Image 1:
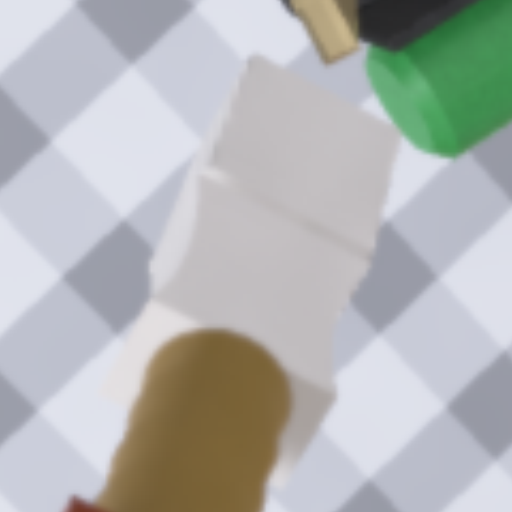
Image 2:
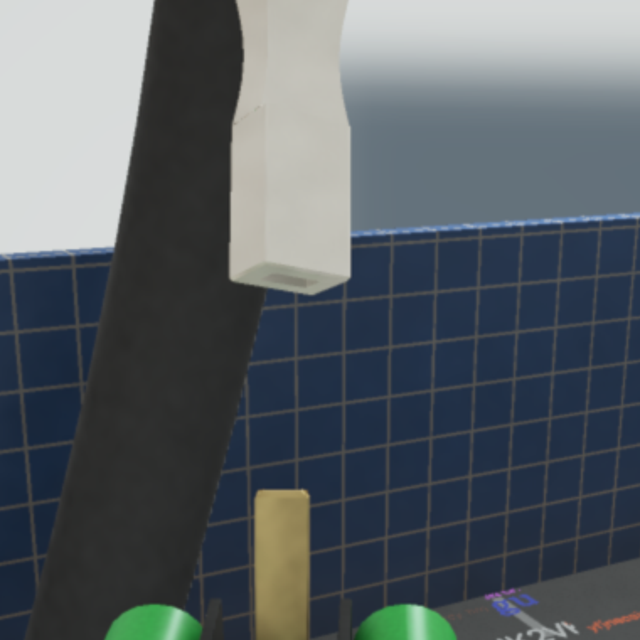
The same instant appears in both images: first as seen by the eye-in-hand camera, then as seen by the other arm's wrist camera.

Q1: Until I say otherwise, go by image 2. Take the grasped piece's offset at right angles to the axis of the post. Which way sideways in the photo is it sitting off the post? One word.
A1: right

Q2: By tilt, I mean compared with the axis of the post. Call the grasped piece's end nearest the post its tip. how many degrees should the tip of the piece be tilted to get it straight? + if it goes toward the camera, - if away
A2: -9°

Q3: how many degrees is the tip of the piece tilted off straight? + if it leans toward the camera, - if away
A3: +9°

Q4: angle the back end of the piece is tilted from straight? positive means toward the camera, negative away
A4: -9°

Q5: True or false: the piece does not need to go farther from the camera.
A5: True

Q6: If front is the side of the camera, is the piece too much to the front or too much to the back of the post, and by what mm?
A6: Too much to the back, 2 mm.
